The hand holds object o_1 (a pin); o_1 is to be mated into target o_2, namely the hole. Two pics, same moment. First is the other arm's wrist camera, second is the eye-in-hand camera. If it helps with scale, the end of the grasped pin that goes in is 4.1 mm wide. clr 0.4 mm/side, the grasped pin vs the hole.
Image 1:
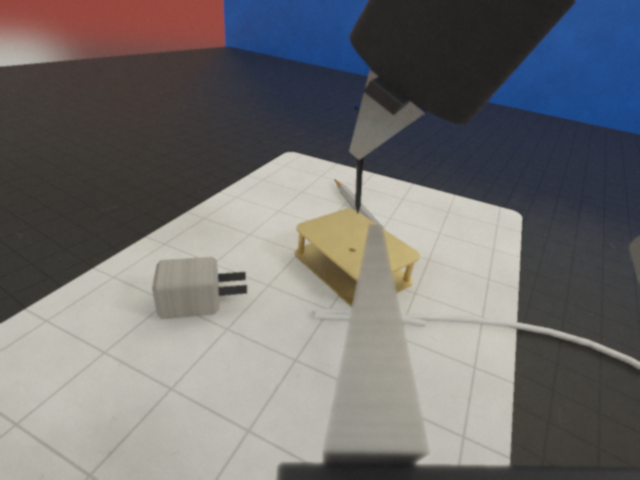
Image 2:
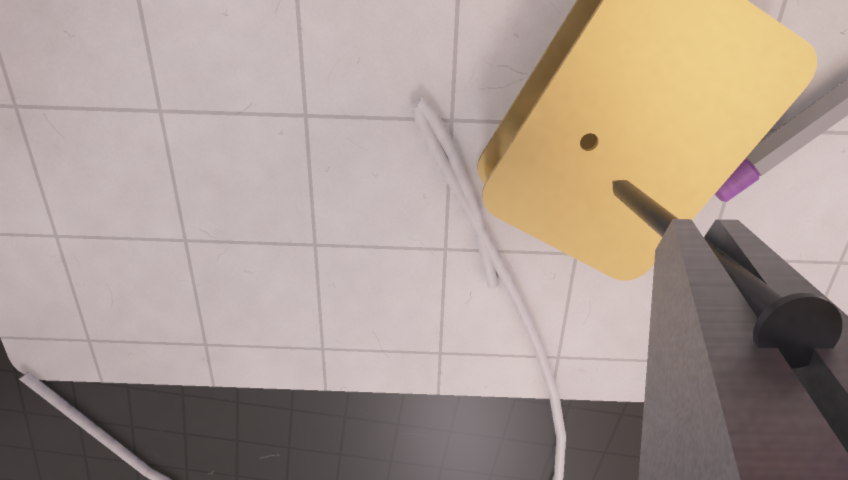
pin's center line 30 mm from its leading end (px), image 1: (359, 168)
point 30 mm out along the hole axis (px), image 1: (358, 211)
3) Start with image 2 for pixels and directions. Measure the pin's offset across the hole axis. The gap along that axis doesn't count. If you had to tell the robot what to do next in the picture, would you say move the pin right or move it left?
I'd say move it right.
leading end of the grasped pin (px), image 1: (357, 213)
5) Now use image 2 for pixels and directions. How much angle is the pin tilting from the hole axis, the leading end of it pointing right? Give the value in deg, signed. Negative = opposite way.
-0.7
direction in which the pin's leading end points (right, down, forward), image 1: [0.01, 0.86, 0.51]
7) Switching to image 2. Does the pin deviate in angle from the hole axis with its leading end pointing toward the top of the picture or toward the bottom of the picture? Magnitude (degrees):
down, 6.6°
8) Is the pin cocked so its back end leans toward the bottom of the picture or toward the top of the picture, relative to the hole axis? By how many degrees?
up, 6.6°
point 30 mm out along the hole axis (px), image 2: (622, 183)
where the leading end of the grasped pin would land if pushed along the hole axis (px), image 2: (582, 142)
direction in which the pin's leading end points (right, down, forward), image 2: [0.01, -0.35, 0.94]
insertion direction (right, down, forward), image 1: [-0.09, 0.83, 0.55]
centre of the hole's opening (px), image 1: (352, 250)
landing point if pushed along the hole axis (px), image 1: (351, 251)
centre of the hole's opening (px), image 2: (589, 142)
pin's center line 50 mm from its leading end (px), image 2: (728, 275)
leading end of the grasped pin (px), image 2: (613, 181)
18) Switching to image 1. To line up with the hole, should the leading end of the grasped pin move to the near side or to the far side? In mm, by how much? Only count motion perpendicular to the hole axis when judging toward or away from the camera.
far side, 1.7 mm
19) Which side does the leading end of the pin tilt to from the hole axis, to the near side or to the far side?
near side
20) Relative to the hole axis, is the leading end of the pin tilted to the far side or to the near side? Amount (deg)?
near side, 2.3°
